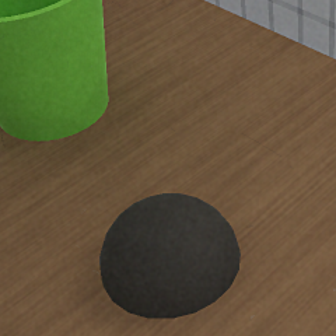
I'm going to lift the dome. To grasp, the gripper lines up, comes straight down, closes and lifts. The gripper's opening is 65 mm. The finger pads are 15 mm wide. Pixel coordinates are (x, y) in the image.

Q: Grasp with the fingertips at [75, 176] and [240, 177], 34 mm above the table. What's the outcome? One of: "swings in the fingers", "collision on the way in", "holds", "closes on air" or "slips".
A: closes on air
